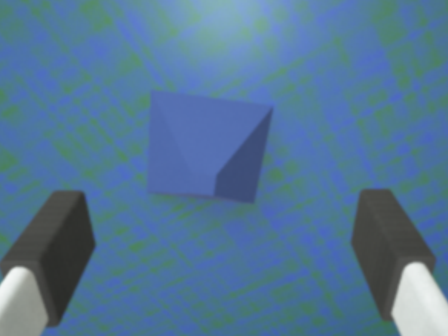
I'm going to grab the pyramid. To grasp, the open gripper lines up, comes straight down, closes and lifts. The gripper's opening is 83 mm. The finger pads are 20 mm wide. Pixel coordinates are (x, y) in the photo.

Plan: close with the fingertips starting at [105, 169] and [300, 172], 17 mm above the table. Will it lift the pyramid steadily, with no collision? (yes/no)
no
